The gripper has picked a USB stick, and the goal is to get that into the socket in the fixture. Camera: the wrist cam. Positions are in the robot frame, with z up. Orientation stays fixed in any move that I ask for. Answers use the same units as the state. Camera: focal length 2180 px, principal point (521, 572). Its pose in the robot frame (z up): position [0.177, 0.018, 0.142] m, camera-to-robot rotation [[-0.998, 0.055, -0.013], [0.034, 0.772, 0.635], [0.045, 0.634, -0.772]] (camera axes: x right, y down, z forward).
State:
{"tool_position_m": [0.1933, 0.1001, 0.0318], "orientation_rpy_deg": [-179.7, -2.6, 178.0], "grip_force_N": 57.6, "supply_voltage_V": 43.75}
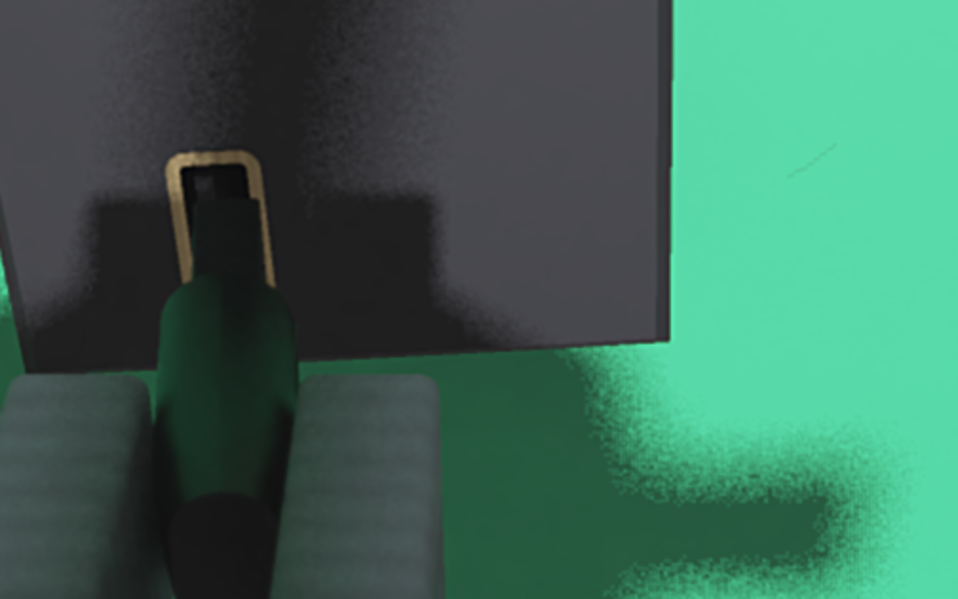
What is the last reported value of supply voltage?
43.75 V
